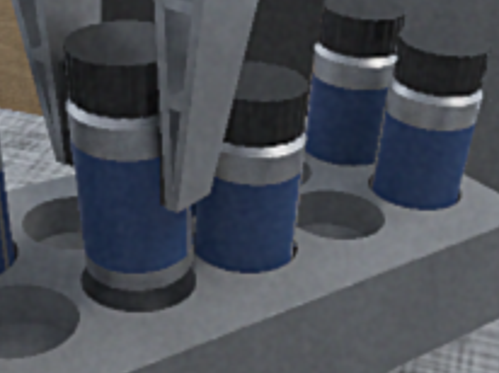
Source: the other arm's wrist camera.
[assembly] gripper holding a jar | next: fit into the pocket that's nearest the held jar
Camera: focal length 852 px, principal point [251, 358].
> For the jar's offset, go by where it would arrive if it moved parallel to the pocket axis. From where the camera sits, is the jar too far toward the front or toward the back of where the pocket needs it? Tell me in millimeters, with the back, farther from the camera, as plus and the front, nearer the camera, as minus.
+4.1 mm

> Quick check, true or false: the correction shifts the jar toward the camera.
True

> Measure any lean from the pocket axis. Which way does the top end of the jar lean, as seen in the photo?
Left

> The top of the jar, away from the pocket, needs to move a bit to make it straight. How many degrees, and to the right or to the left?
2.7° to the right

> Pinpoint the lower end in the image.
[139, 265]

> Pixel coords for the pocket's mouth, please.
[139, 279]

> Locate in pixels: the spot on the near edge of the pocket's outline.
[139, 312]

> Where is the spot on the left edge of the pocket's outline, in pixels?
[80, 279]

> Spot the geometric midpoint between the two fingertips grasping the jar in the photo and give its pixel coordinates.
[131, 177]

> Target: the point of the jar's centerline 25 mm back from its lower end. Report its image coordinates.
[133, 181]

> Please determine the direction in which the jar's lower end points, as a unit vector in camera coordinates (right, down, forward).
[-0.03, 0.75, 0.66]

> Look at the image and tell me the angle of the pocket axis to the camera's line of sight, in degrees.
56.4

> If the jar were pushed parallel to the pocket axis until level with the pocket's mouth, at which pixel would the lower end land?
[139, 270]
